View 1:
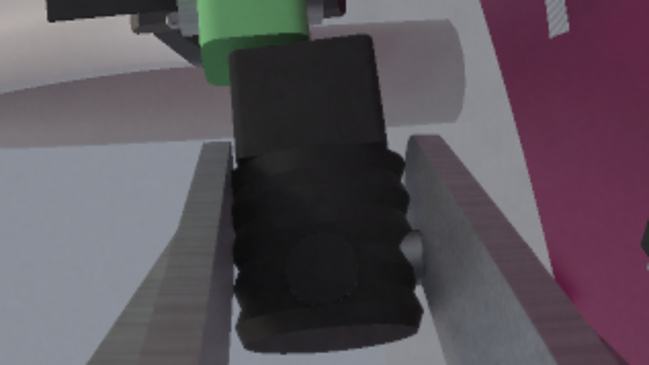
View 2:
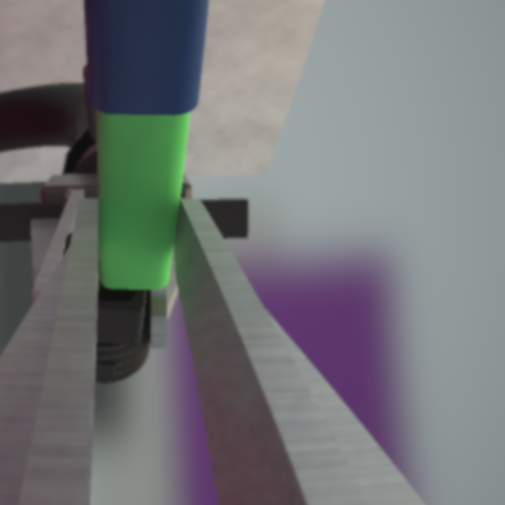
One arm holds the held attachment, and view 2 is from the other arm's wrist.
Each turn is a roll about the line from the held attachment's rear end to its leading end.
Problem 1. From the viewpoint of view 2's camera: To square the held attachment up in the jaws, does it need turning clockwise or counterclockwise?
Counterclockwise

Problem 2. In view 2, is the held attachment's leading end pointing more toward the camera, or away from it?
Toward
